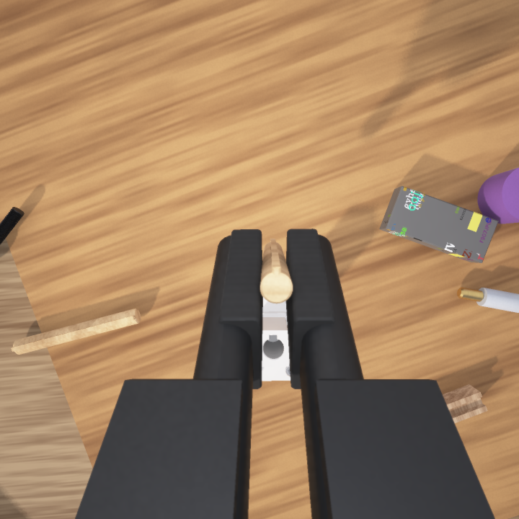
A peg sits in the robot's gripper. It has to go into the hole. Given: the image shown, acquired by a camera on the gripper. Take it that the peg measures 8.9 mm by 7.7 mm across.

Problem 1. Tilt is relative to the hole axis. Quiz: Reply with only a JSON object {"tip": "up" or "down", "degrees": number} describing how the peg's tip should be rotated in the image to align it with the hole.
{"tip": "down", "degrees": 7}
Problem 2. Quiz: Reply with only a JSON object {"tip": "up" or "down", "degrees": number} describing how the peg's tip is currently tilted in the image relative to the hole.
{"tip": "up", "degrees": 7}
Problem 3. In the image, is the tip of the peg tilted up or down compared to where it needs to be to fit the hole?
up
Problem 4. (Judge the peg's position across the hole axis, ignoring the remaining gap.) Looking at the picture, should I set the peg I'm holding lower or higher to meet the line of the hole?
lower
